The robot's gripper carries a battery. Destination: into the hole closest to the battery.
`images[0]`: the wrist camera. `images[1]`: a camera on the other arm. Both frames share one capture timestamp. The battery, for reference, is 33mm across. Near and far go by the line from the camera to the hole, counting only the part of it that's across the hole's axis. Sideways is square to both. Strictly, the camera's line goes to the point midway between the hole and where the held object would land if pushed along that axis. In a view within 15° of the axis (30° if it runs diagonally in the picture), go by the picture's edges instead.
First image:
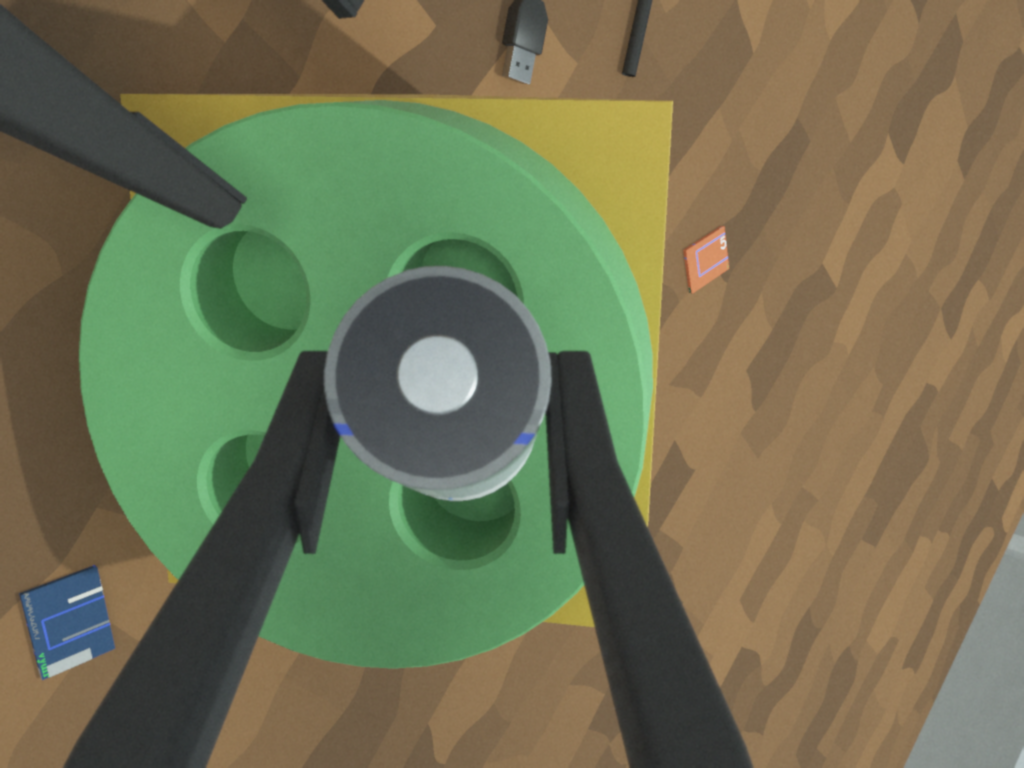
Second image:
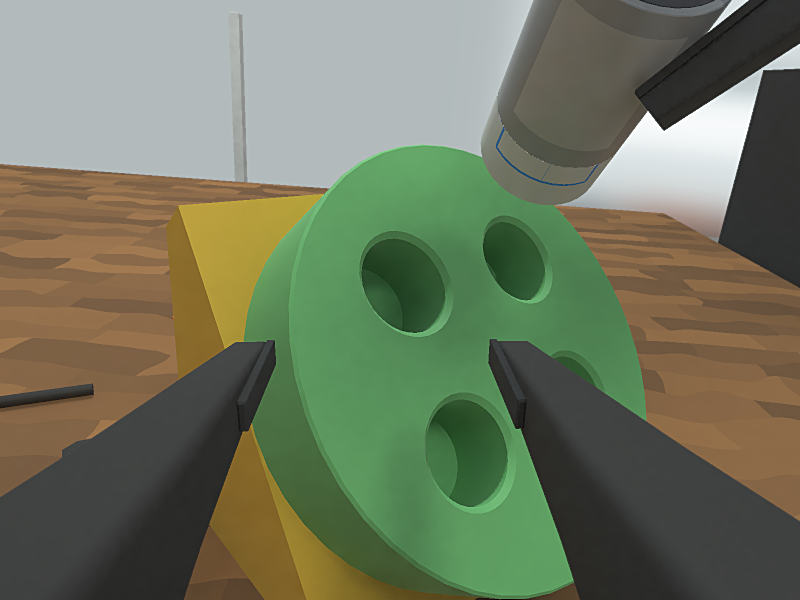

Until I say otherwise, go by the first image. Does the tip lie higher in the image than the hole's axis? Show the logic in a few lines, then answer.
Tip at (457, 420), hole at (453, 304)
Gap along the axis ≈ 57.0 mm
Pushed straight in, it lands at (506, 350)
Its miss has a component of 43.7 px toward the bottom of the picture
Scale that way ≈ 3.74 px/mm
Offset = 43.7 / 3.74 = 11.7 mm
So: no
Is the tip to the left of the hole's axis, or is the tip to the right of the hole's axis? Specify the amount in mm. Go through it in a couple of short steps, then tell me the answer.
Tip at (457, 420), hole at (453, 304)
Gap along the axis ≈ 57.0 mm
Pushed straight in, it lands at (506, 350)
Its miss has a component of 52.6 px right
Scale that way ≈ 3.76 px/mm
Offset = 52.6 / 3.76 = 14.0 mm
So: right, 14.0 mm
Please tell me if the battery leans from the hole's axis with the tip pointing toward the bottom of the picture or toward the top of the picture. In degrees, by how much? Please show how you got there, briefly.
Tip at (457, 420)
50 mm back along its center line: (442, 386)
If it were straight, that would be at (386, 521)
The difference has a component of 126.2 px toward the top of the picture
At about 5.95 px/mm, that's 126.2 / 5.95 = 21.2 mm
Its back end leans asin(21.2 / 50) = 25° that way, so its tip points toward the bottom of the picture
So: down, 25°
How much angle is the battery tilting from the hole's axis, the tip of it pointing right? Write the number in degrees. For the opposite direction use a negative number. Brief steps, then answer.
Tip at (457, 420)
50 mm back along its center line: (442, 386)
If it were straight, that would be at (386, 521)
The difference has a component of 50.3 px right
At about 6.16 px/mm, that's 50.3 / 6.16 = 8.2 mm
Its back end leans asin(8.2 / 50) = 9° that way, so its tip points left
So: -9
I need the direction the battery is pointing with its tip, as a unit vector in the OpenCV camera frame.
[0.00, 0.14, 0.99]
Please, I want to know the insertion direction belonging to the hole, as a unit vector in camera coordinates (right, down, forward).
[0.18, -0.29, 0.94]
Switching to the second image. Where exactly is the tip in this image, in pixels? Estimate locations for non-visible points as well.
(539, 153)
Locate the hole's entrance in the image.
(408, 282)
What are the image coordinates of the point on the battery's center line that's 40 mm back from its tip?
(603, 37)
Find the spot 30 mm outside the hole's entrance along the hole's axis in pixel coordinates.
(466, 245)
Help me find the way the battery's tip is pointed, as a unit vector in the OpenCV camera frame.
[-0.12, 0.36, 0.92]
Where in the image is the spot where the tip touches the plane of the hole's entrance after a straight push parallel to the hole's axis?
(419, 239)
